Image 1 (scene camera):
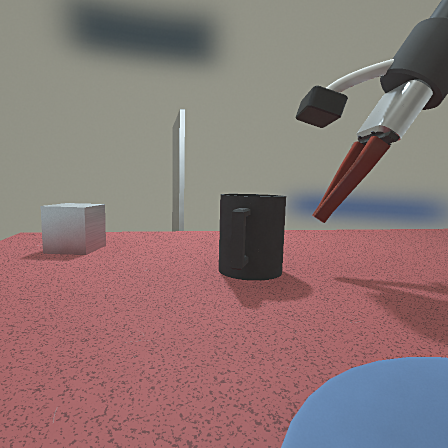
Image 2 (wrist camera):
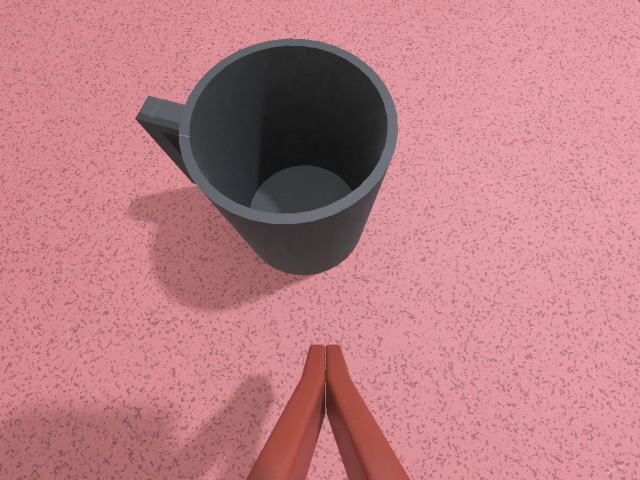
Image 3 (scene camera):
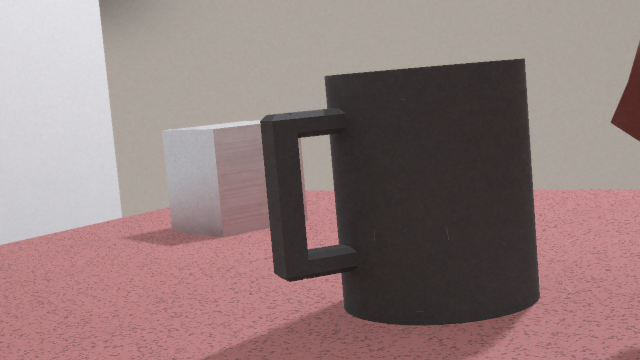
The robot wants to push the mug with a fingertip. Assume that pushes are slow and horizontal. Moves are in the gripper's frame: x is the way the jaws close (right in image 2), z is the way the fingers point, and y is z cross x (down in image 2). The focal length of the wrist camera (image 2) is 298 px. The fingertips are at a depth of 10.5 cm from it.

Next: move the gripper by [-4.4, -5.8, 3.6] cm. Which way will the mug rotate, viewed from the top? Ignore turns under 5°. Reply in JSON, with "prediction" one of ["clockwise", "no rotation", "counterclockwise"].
{"prediction": "clockwise"}
